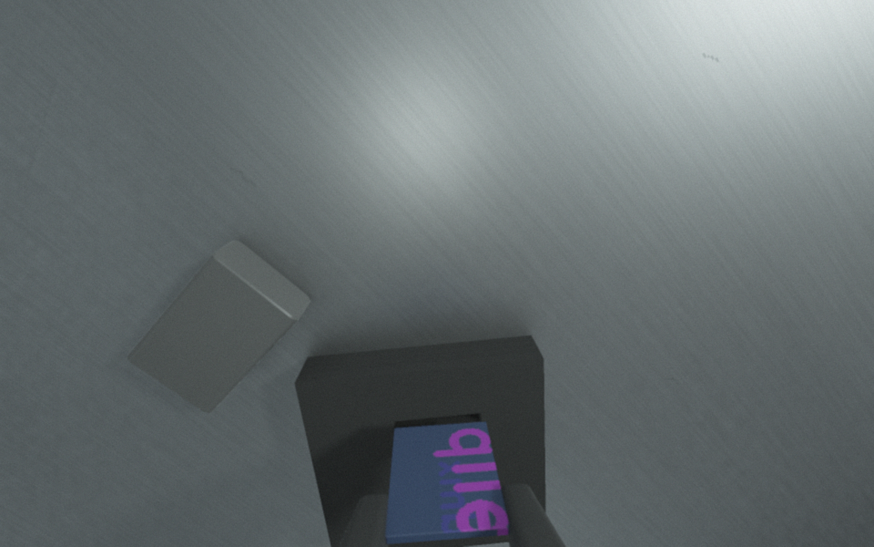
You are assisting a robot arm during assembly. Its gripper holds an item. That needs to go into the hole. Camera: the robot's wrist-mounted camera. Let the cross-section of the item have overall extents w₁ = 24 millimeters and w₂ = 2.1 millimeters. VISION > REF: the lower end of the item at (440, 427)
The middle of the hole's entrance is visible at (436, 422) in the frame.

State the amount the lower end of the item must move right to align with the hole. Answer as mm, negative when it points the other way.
-0.9
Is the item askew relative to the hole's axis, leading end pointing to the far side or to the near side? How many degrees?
0.0°
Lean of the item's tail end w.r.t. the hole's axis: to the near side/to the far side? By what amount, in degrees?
0.0°
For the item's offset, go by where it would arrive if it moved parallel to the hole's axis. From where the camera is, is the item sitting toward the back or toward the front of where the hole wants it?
front
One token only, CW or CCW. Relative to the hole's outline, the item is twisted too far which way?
CW
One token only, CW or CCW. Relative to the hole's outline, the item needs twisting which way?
CCW
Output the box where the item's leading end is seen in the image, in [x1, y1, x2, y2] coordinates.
[394, 421, 485, 434]
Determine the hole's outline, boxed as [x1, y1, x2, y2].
[393, 414, 479, 431]
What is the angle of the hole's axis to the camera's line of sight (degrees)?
37.5°
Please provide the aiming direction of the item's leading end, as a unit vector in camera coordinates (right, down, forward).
[-0.04, -0.31, 0.95]
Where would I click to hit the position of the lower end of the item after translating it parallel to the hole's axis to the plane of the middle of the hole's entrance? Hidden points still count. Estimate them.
(439, 405)
